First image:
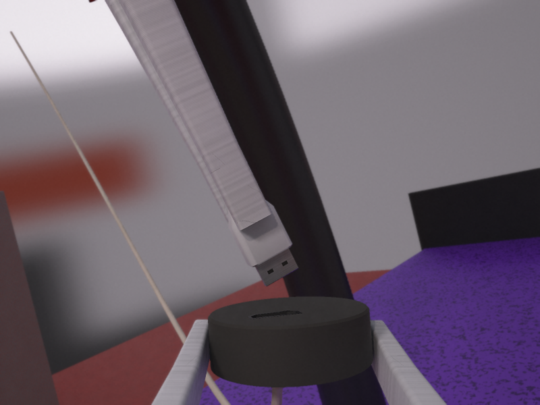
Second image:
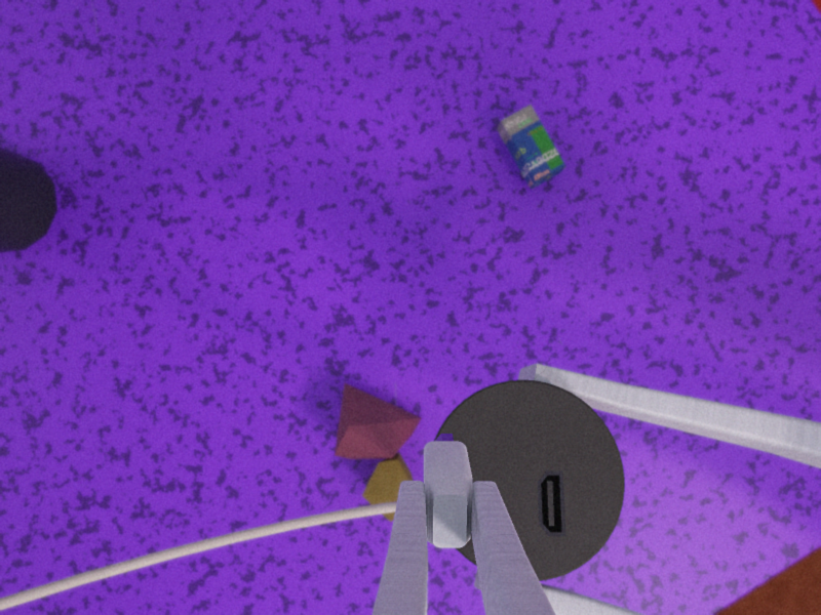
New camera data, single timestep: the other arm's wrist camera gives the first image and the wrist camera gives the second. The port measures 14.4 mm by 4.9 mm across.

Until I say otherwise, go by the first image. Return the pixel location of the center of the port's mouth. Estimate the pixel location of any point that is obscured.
[273, 314]
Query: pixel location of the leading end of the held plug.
[281, 276]
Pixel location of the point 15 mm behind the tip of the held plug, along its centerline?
[263, 241]
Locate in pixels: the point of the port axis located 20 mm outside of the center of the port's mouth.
[269, 249]
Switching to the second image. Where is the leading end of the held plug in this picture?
[442, 459]
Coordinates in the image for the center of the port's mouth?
[551, 503]
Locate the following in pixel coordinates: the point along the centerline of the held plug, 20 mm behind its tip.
[447, 496]
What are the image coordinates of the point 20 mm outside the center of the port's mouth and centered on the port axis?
[565, 508]
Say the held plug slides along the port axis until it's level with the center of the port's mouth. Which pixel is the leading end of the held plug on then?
[442, 459]
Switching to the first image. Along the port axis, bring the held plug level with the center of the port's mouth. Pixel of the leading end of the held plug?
[282, 298]
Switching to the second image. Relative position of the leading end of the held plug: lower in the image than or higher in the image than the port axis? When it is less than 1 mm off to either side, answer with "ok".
Higher
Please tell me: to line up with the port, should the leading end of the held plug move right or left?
Right
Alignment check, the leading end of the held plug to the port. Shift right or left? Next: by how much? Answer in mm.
28.1 mm right
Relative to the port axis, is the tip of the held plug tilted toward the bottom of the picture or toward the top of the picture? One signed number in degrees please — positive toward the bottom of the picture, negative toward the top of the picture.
-24
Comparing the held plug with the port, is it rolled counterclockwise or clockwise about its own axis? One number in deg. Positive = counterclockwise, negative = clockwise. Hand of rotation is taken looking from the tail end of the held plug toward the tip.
-1
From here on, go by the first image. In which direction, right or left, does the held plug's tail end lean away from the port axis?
Left
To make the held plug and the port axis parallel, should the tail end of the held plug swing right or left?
Right
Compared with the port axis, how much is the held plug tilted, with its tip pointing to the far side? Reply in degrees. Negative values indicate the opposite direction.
9
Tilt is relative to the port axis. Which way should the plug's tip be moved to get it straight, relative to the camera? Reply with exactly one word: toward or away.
toward
